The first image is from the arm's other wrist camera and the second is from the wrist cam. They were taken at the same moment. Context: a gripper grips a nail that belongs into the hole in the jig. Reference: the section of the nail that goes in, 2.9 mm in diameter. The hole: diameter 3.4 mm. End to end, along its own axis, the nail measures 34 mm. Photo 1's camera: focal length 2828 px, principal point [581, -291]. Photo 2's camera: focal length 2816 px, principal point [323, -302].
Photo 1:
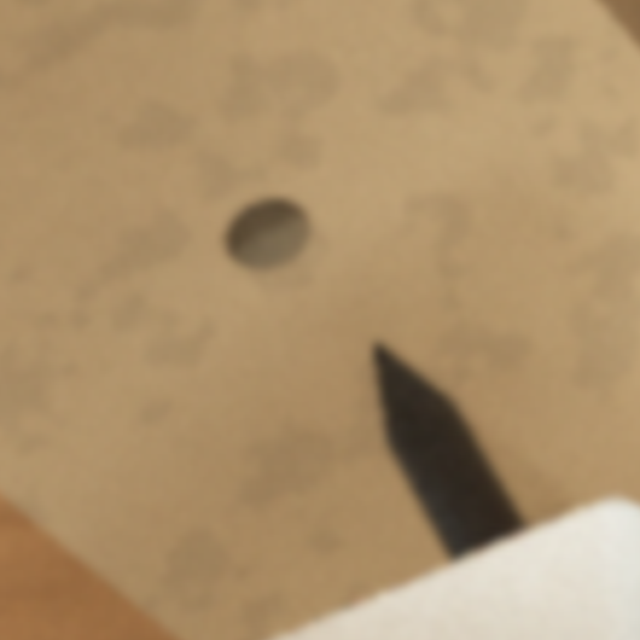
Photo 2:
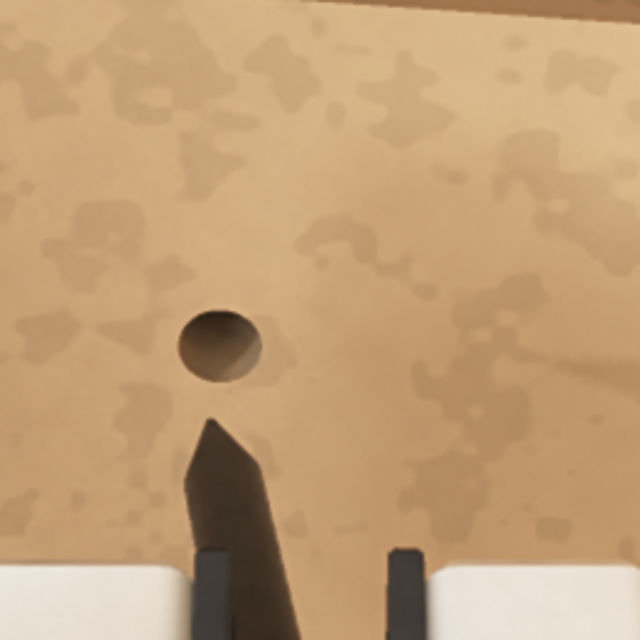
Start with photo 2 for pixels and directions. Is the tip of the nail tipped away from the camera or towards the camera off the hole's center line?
Away

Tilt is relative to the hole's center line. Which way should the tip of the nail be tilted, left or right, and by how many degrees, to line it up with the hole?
Right, 8 degrees

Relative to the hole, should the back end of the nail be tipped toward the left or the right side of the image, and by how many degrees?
Toward the left side, 8 degrees

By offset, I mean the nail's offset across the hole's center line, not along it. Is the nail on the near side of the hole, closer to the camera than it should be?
Yes

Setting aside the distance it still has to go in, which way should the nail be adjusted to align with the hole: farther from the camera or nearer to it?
Farther

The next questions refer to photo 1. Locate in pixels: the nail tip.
[376, 345]

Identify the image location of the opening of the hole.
[268, 234]

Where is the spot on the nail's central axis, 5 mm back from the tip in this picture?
[430, 440]

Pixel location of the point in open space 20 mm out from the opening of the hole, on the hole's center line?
[388, 602]

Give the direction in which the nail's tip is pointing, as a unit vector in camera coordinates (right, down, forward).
[-0.43, -0.48, 0.77]

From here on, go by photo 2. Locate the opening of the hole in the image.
[220, 346]

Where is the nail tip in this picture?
[210, 422]

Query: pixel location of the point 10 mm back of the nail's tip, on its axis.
[242, 571]

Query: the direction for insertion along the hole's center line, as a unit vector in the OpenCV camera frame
[0.00, -0.33, 0.94]

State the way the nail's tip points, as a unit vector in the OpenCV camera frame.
[-0.14, -0.26, 0.96]

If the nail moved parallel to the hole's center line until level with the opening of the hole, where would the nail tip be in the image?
[219, 288]

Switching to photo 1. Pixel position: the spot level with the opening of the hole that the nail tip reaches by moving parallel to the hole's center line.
[320, 190]

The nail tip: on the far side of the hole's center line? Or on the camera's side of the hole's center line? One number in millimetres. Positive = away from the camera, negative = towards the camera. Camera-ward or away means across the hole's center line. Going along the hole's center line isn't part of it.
-1

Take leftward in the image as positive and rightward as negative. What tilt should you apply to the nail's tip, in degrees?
-7°

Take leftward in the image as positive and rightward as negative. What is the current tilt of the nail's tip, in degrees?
7°
